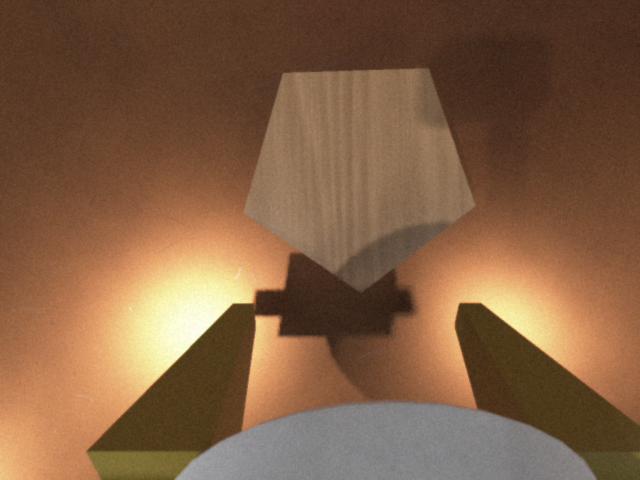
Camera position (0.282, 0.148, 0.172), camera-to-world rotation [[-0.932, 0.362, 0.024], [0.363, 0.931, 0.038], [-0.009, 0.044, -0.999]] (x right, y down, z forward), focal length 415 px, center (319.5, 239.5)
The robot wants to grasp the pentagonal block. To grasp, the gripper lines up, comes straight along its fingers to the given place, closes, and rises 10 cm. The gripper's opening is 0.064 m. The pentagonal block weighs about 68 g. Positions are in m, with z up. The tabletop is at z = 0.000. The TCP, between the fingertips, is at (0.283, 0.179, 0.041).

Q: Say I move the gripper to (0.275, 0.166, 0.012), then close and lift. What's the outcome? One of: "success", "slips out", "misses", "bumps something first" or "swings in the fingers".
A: slips out

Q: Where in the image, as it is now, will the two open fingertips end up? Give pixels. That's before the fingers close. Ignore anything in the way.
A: (275, 258) and (440, 258)

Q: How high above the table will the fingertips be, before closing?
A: 0.012 m

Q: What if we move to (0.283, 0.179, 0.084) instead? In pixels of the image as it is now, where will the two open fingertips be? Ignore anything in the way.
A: (222, 358) and (520, 357)

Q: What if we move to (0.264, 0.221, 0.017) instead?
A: (351, 384) and (521, 384)
